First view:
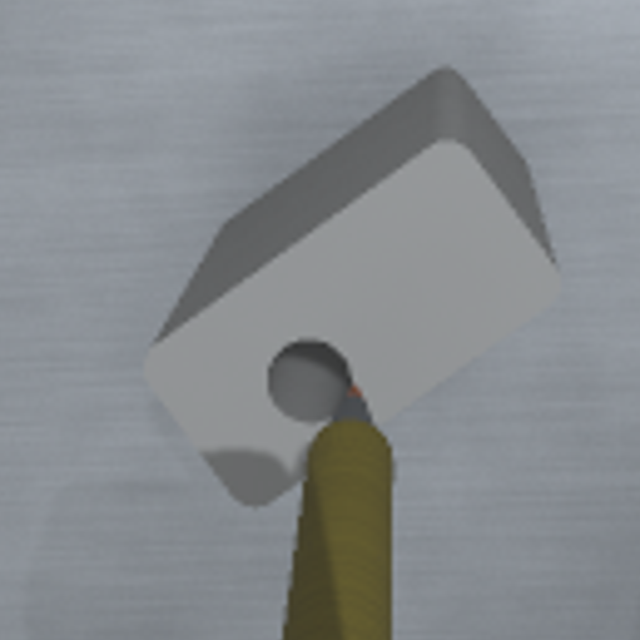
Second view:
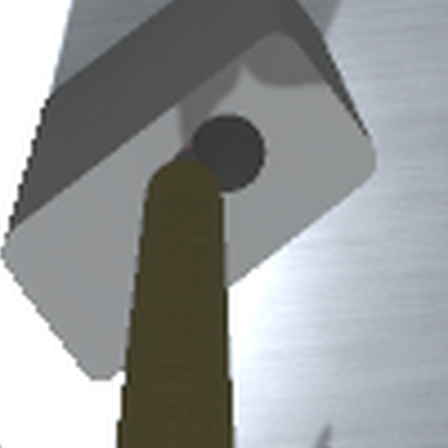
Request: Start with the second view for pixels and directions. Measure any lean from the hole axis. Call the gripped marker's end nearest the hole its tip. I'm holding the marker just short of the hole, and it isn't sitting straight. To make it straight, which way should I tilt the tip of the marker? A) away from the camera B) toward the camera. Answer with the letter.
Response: B
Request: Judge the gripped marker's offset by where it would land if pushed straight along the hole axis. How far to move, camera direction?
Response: 2 mm away from the camera.
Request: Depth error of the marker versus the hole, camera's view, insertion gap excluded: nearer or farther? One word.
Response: nearer
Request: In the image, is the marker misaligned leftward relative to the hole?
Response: Yes
